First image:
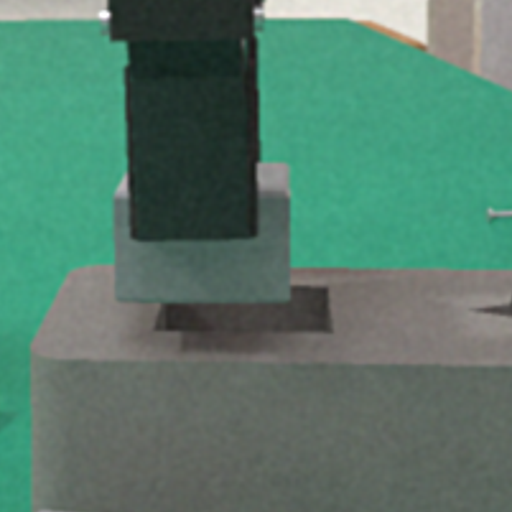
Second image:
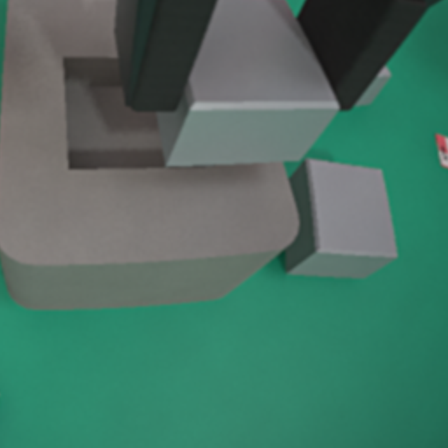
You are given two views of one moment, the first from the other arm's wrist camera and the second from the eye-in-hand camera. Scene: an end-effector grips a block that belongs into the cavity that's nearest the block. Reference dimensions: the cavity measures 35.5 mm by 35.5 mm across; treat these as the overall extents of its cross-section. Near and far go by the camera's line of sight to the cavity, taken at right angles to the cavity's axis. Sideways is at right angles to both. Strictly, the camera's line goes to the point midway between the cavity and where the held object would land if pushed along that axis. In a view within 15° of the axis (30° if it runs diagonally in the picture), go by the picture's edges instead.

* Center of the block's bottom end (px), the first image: x=206, y=282
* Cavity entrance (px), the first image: x=245, y=307
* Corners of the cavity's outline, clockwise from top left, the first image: x=166, y=284, x=327, y=286, x=333, y=333, x=153, y=330
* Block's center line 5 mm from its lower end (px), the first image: x=205, y=257
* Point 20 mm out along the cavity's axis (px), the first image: x=245, y=213
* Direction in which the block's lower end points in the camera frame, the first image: [0.00, 0.99, 0.12]
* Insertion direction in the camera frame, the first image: [-0.01, 0.99, 0.13]
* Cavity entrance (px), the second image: x=135, y=107
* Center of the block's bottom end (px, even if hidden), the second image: x=219, y=106
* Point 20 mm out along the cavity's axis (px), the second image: x=149, y=52
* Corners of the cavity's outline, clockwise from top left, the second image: x=62, y=56, x=186, y=58, x=215, y=166, x=68, y=169
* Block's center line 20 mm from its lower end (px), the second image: x=246, y=46
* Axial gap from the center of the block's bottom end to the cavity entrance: 10 mm
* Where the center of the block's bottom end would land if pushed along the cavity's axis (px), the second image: x=207, y=130
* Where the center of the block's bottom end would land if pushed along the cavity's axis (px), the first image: x=205, y=331

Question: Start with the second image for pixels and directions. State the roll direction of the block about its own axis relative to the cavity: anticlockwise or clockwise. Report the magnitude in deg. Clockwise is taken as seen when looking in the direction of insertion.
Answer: 0°

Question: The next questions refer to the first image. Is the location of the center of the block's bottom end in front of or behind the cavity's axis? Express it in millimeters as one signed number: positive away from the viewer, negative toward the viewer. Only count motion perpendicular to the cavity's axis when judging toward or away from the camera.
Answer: -18
